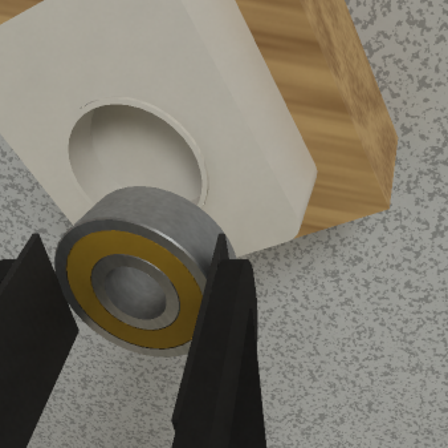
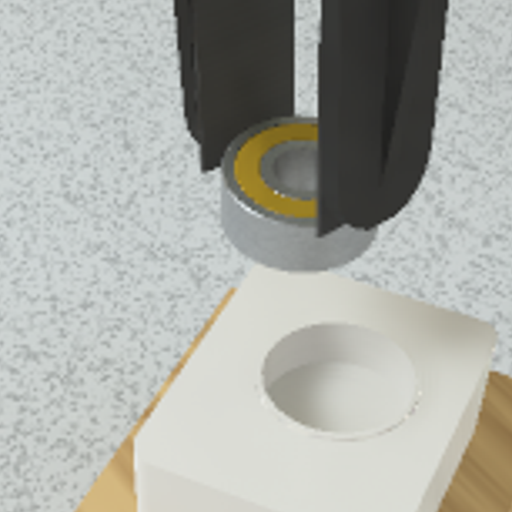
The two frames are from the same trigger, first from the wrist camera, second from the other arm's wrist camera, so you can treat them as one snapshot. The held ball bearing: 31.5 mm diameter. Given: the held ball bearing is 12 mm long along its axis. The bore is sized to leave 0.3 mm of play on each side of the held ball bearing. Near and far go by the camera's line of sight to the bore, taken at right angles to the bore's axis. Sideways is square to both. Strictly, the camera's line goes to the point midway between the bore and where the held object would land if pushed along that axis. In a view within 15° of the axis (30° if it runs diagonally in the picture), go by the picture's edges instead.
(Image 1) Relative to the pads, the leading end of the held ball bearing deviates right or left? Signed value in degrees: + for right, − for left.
11
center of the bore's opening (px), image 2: (338, 375)
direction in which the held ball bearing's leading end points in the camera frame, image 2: [-0.01, 0.57, 0.82]
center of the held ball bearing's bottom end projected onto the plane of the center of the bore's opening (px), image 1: (207, 185)
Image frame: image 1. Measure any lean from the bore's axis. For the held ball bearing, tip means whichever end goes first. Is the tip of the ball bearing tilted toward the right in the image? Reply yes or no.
yes
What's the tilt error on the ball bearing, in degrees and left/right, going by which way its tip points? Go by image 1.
4° right
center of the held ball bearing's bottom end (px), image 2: (299, 215)
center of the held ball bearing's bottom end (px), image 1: (162, 258)
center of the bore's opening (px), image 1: (135, 171)
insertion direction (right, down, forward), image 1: [0.13, -0.63, 0.76]
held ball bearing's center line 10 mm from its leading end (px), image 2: (303, 176)
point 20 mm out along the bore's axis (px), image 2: (346, 304)
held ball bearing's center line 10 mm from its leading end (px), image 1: (139, 288)
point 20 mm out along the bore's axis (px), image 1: (98, 215)
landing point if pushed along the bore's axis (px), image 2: (291, 327)
